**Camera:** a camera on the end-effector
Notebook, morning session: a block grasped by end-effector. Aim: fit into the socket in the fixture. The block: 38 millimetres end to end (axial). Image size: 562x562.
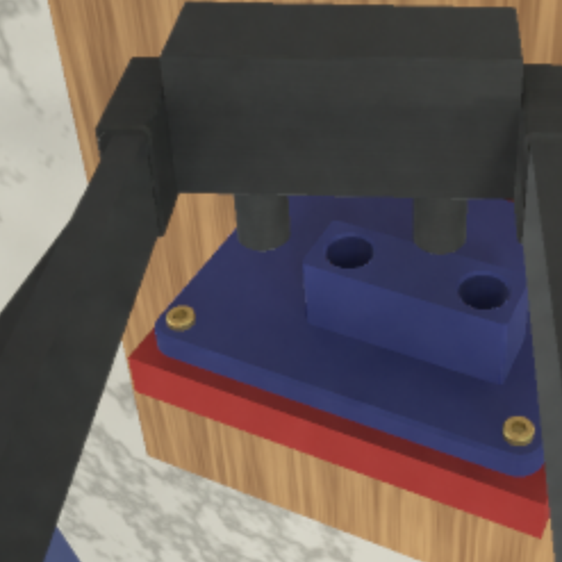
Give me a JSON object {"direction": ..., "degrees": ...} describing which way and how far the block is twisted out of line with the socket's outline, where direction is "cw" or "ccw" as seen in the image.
{"direction": "ccw", "degrees": 22.0}
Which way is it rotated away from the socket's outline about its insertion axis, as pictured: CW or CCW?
CCW
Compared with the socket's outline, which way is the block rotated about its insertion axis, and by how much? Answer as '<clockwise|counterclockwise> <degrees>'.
counterclockwise 22.0
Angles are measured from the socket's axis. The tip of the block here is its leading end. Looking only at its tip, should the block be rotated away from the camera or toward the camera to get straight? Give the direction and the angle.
Away from the camera, 3.2°
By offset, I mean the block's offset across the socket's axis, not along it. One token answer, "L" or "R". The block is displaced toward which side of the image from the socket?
L
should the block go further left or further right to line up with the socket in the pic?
further right
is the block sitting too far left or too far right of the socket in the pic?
too far left
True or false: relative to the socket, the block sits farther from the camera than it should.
False
